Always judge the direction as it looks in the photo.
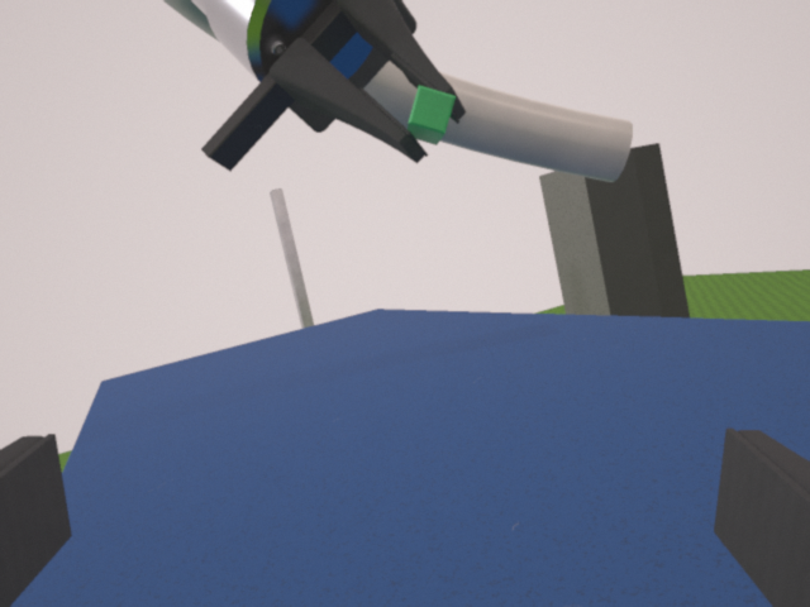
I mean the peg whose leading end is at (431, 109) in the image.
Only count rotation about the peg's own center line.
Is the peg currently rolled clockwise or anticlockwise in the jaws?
Anticlockwise
